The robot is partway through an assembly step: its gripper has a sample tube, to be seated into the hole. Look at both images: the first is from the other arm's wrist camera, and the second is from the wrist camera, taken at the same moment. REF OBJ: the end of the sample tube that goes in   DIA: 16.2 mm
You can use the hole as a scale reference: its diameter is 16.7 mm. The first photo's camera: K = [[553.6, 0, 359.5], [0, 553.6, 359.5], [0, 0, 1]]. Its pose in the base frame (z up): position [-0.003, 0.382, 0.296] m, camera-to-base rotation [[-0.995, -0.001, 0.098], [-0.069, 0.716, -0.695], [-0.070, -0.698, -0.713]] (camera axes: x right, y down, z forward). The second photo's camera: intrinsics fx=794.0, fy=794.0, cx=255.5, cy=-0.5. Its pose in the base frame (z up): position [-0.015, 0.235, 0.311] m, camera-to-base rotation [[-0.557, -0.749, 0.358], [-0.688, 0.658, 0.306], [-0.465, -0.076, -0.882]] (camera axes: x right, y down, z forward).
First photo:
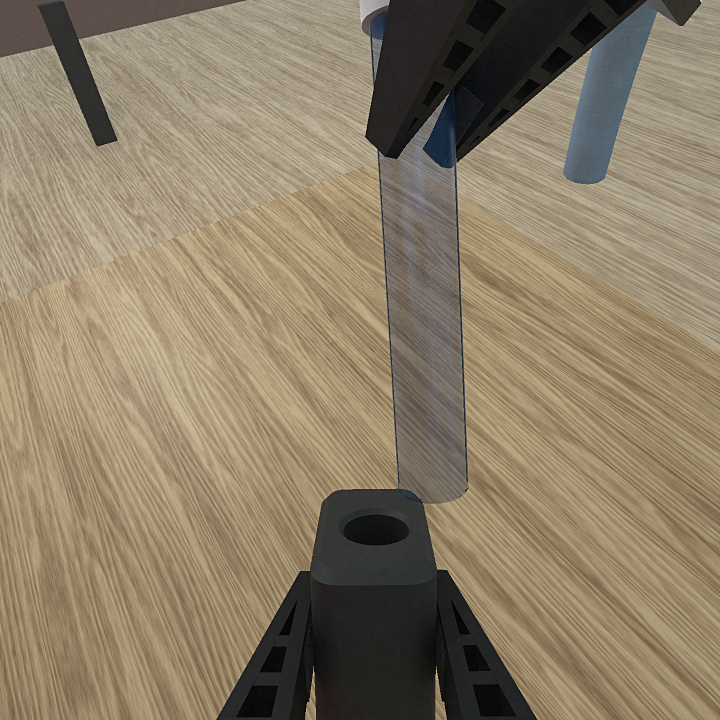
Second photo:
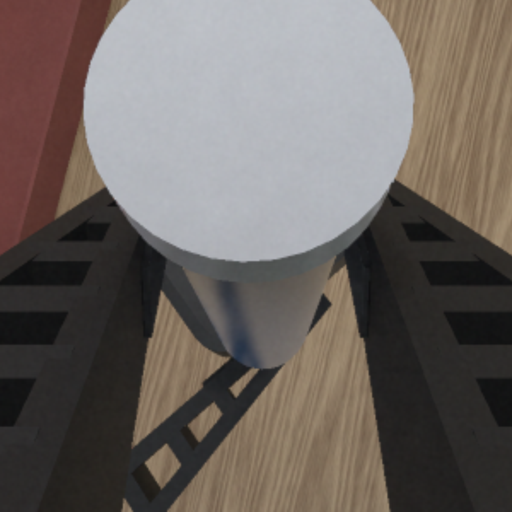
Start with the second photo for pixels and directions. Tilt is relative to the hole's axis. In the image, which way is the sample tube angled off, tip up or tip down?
Tip down
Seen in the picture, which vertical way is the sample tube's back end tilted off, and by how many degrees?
Up, 3°
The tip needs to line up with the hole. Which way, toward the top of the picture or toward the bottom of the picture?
up
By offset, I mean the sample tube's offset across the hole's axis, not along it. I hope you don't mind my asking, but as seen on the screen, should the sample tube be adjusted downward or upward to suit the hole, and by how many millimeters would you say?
Upward, 16.6 mm
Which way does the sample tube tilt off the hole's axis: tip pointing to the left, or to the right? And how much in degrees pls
1° right
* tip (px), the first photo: (433, 489)
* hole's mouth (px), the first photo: (376, 525)
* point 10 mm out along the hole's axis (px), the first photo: (375, 488)
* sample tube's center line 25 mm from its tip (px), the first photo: (427, 384)
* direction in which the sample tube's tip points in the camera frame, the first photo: [0.07, 0.98, 0.18]
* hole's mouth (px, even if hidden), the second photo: (259, 234)
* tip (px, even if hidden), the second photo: (262, 319)
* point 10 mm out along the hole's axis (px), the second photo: (260, 226)
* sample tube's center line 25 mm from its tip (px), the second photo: (261, 297)
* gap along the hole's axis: 14.2 mm
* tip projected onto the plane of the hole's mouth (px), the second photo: (262, 324)
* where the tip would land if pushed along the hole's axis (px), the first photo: (432, 545)
